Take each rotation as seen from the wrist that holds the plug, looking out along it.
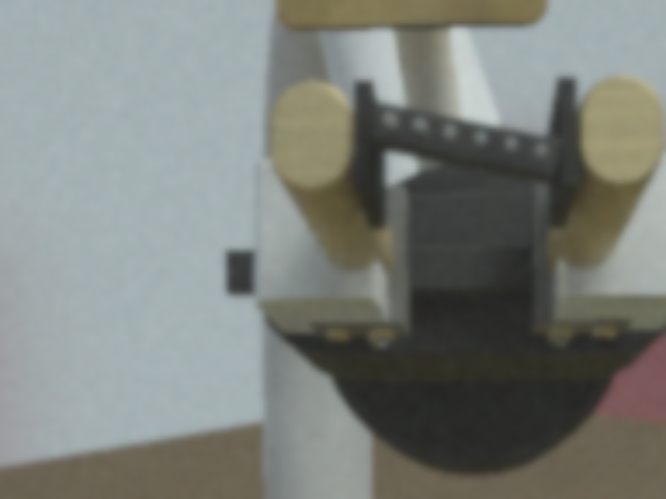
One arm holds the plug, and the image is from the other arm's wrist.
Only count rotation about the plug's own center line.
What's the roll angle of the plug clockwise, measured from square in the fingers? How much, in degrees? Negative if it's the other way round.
-13

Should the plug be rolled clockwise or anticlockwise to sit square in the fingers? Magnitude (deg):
13° clockwise
